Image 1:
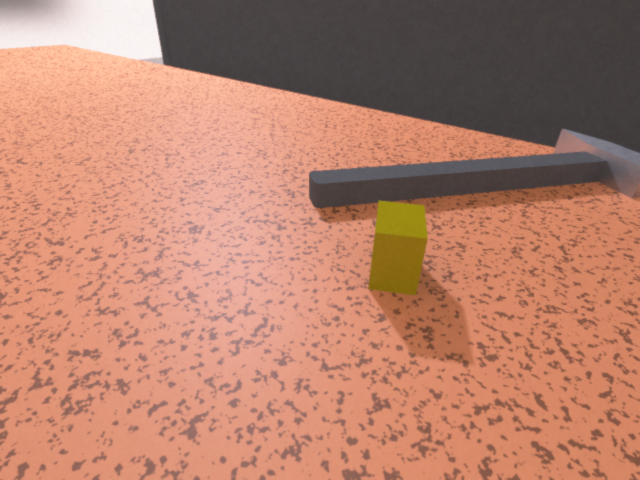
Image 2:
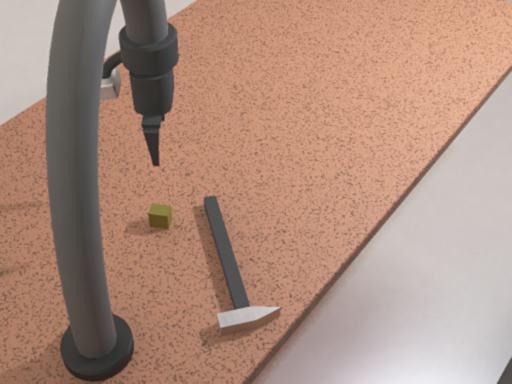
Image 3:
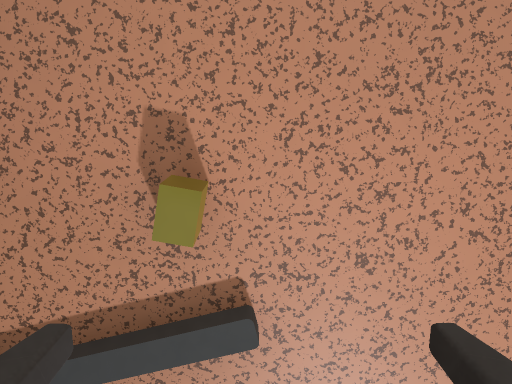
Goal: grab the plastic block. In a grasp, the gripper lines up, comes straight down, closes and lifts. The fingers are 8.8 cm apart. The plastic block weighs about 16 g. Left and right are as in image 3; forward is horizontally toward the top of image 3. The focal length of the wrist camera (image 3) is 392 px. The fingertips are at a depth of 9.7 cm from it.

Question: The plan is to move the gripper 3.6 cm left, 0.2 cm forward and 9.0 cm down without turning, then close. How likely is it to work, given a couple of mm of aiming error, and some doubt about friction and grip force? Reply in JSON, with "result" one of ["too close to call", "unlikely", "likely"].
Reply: {"result": "unlikely"}
